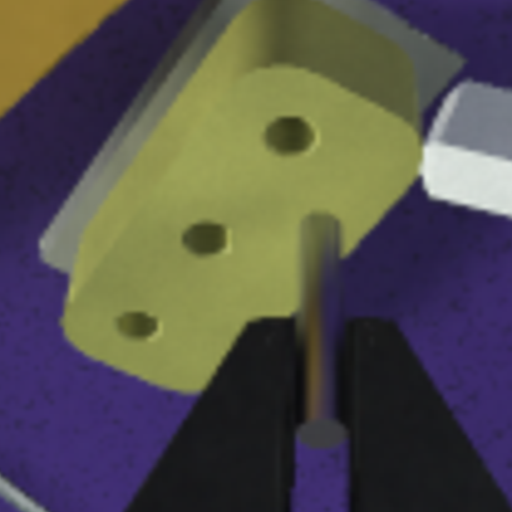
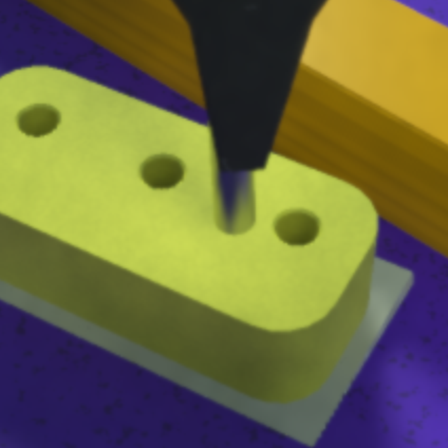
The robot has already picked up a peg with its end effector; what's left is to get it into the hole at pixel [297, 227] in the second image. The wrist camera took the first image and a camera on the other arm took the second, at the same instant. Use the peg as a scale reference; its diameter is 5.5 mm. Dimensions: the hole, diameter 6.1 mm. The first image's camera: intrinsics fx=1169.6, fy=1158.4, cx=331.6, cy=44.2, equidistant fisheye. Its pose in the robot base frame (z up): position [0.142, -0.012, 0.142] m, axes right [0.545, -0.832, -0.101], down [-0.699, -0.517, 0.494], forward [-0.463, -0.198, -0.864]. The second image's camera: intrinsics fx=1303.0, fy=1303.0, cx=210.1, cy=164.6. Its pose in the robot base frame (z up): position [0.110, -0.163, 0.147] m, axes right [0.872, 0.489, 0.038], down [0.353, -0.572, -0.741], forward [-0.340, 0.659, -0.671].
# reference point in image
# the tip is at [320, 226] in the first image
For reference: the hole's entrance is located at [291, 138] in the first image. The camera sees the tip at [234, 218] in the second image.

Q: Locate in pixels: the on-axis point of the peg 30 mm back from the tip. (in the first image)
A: [321, 413]

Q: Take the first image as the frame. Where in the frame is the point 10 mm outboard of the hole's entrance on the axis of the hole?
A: [288, 188]

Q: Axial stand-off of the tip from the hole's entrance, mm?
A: 7 mm

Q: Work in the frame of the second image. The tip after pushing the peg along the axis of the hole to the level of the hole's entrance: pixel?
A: [235, 252]

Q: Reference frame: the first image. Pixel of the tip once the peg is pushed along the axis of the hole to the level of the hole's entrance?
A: [320, 190]

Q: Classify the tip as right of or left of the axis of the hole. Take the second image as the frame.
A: left

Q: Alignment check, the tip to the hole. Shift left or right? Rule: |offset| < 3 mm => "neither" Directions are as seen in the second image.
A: right

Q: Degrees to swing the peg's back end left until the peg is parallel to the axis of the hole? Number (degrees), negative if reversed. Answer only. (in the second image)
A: -1

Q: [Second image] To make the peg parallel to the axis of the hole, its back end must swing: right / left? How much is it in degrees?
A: right, 1°

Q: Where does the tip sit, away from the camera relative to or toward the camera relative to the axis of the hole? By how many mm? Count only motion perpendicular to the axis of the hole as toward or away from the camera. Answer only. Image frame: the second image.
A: toward, 5 mm
